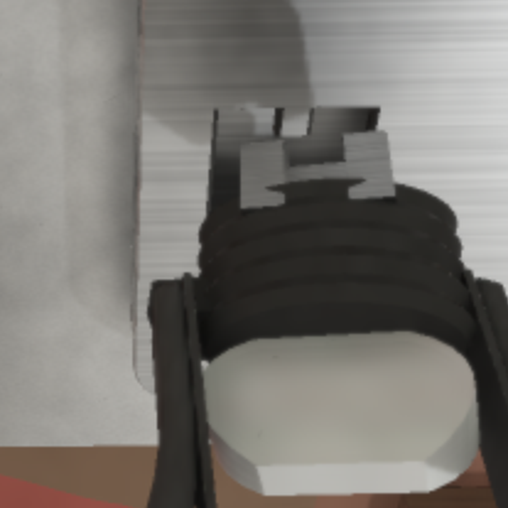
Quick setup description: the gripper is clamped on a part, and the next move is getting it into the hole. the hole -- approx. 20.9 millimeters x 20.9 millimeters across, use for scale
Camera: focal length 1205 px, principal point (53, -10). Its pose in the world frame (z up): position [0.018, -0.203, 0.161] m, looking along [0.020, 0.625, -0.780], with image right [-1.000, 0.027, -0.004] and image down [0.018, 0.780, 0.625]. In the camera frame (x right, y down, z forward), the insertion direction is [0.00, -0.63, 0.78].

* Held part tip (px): (321, 183)
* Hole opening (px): (289, 165)
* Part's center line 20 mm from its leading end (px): (330, 309)
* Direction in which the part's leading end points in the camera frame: [0.12, -0.63, 0.77]
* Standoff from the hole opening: 9 mm
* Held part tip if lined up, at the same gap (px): (299, 213)
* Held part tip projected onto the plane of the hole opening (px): (310, 134)
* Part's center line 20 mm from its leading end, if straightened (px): (349, 309)
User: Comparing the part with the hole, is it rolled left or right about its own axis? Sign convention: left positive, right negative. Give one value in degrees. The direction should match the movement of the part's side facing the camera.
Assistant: 13
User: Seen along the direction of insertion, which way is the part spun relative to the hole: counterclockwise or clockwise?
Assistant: It's spun counterclockwise.
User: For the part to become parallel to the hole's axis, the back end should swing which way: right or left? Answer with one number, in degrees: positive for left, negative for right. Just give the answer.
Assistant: -6
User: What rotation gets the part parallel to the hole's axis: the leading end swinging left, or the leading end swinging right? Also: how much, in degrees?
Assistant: 6 degrees left
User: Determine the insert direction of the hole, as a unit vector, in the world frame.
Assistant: [0.00, 0.00, -1.00]
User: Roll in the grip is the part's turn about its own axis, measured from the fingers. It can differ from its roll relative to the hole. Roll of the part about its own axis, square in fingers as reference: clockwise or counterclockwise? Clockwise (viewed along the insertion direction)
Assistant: Counterclockwise
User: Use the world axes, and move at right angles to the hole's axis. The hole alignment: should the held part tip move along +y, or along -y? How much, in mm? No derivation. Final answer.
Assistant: 6 mm +y
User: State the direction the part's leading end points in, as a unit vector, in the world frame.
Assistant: [-0.11, -0.01, -0.99]
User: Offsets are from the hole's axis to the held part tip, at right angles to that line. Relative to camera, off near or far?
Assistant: Near
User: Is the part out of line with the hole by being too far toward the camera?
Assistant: Yes
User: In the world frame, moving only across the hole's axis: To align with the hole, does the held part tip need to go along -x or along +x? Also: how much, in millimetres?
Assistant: 2 mm +x
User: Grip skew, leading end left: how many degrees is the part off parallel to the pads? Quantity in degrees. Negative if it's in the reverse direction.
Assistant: -7
